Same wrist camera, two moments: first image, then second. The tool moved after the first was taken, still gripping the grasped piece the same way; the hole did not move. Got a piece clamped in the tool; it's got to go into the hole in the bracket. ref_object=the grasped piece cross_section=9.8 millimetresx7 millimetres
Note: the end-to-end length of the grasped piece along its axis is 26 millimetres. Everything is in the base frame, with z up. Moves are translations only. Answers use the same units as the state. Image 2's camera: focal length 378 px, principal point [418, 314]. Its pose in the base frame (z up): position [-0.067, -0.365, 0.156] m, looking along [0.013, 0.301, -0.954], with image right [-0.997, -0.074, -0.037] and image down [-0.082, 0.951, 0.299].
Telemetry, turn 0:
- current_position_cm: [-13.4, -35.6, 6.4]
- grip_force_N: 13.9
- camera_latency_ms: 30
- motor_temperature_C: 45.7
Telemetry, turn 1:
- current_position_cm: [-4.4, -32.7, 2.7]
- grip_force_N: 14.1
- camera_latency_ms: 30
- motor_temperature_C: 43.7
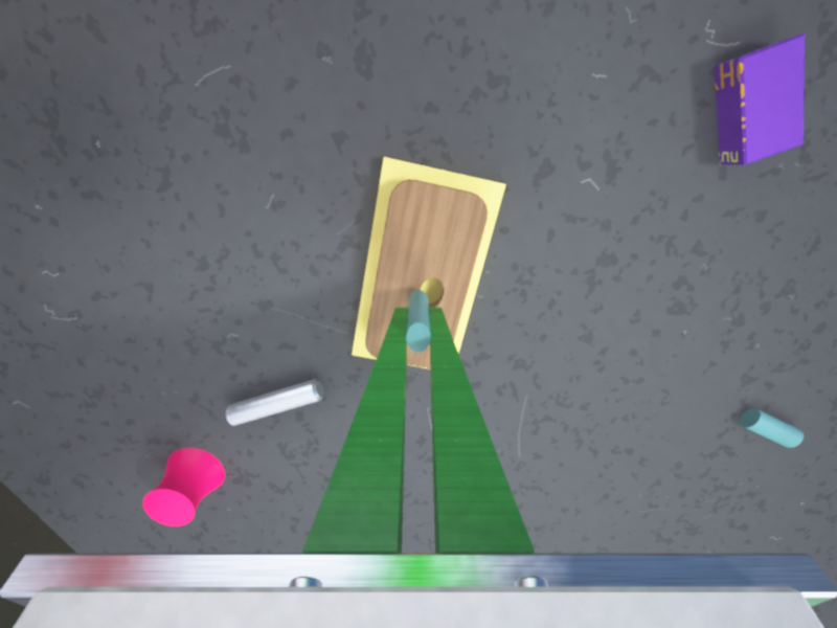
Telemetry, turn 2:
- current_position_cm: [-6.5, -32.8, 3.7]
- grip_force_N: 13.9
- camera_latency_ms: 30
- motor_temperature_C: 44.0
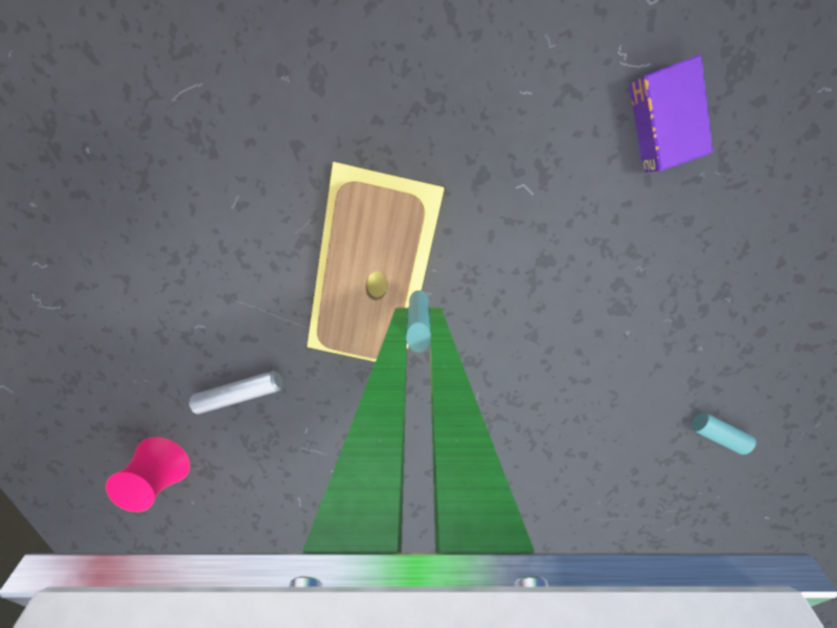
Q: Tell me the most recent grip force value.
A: 13.9 N
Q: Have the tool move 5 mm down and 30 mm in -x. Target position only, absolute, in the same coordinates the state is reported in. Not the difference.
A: [-9.5, -32.8, 3.2]
